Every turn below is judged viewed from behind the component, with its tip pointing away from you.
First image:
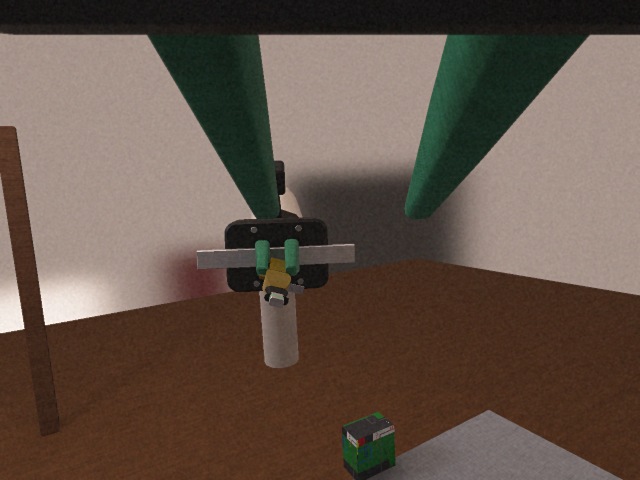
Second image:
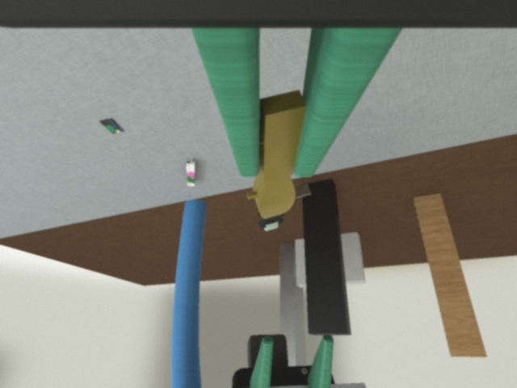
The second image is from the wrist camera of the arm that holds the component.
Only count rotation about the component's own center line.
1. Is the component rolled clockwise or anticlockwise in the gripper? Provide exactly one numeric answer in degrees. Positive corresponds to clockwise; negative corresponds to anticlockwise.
-17

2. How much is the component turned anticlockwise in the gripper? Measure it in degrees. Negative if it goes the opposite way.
17
